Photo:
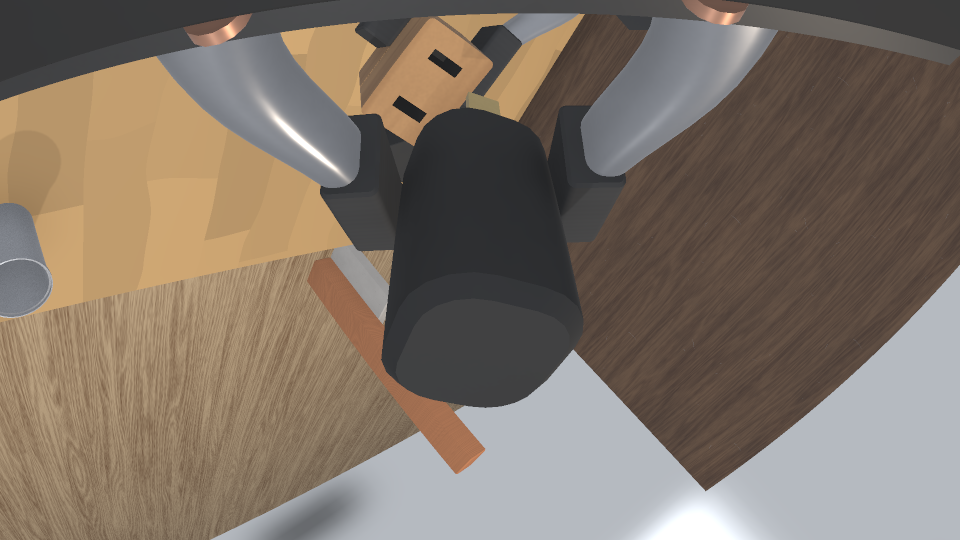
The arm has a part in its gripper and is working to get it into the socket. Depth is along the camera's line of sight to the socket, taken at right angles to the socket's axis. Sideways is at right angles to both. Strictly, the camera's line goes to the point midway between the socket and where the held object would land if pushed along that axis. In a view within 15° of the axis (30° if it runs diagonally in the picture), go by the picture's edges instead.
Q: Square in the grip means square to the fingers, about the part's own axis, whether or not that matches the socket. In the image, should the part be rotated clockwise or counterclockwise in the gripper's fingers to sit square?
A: counterclockwise
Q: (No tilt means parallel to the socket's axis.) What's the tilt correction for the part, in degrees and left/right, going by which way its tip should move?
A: 13.5° left
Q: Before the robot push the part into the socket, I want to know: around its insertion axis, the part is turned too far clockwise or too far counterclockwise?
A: Too far counterclockwise
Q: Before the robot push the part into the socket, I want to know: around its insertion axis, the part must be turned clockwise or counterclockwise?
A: Clockwise
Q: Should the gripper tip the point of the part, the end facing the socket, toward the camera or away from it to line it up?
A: Away from it
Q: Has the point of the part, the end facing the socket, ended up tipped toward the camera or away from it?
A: Toward the camera
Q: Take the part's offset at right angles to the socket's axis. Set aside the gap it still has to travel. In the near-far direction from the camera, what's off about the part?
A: It's too far from the camera.
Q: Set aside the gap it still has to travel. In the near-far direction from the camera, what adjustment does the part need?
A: Move it nearer the camera.
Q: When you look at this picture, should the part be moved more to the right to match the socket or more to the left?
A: left
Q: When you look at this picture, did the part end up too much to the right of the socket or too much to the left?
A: right
